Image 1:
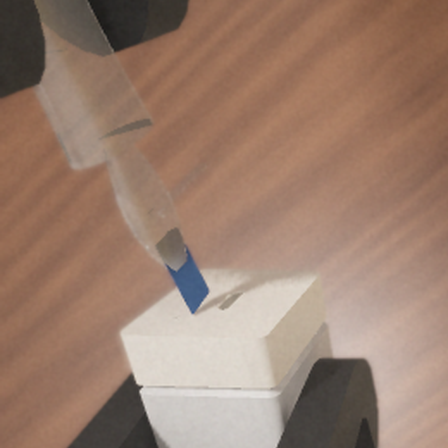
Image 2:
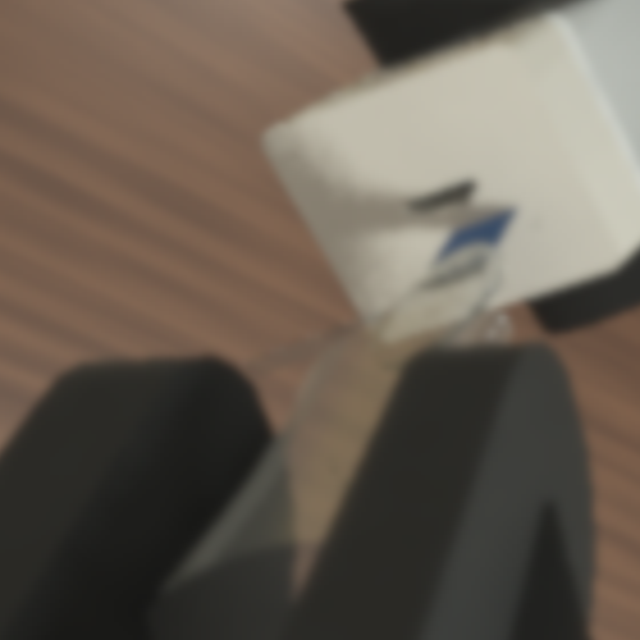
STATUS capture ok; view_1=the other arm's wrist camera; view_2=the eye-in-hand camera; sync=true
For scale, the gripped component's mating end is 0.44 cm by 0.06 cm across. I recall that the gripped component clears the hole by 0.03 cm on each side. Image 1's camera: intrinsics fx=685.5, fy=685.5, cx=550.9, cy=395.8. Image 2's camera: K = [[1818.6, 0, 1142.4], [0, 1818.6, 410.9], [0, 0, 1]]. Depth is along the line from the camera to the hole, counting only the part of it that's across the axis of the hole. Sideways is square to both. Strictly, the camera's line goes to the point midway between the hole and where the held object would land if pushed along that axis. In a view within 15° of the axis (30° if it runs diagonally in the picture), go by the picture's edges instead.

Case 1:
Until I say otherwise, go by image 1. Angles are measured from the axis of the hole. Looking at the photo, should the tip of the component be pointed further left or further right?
It should be pointed further left.
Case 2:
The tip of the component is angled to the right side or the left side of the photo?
It is angled to the right side.
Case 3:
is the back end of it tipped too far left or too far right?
left
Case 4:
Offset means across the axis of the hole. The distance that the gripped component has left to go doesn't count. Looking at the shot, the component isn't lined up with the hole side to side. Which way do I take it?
Right
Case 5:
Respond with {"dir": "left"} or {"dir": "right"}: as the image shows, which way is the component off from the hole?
{"dir": "left"}
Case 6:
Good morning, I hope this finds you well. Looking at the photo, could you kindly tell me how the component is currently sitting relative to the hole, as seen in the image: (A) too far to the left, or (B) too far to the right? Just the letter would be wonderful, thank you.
A
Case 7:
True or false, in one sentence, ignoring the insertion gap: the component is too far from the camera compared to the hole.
False, it is not too far from the camera.
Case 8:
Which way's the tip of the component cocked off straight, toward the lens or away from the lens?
Away
